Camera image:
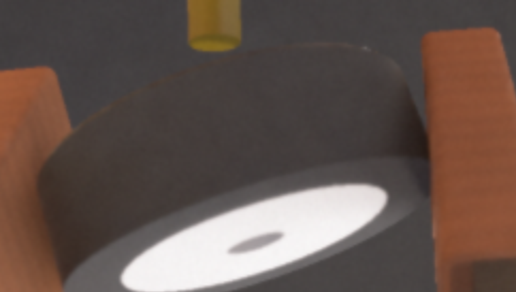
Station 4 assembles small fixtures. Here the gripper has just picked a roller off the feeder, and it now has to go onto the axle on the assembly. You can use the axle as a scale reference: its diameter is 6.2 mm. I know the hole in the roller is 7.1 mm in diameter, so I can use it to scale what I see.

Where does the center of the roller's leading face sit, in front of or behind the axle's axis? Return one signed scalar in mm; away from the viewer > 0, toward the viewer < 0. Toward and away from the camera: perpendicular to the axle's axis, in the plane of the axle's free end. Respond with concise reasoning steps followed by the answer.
Leading end at (221, 138), axle at (214, 42)
Gap along the axis ≈ 10.9 mm
Pushed straight on, it lands at (219, 50)
Its miss has a component of 8.1 px away from the viewer
Scale that way ≈ 2.77 px/mm
Offset = 8.1 / 2.77 = 2.9 mm
Final answer: 2.9
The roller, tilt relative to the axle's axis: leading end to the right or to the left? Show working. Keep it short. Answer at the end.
Leading end at (221, 138)
10 mm back along its center line: (247, 216)
If it were straight, that would be at (223, 222)
The difference has a component of 23.8 px to the right
At about 8.7 px/mm, that's 23.8 / 8.7 = 2.7 mm
Its tail end leans asin(2.7 / 10) = 16° that way, so its leading end points to the left
Final answer: left
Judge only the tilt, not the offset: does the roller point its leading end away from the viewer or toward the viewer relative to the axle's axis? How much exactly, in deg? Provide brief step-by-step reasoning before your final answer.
If it were straight, the roller would be seen about 76° from end-on
It's seen about 70° from end-on
Its tail end leans 76 - 70 = 6° toward the viewer, so its leading end points away from the viewer
Final answer: 6 degrees away
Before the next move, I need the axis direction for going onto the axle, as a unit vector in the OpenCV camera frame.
[-0.01, -0.97, 0.24]
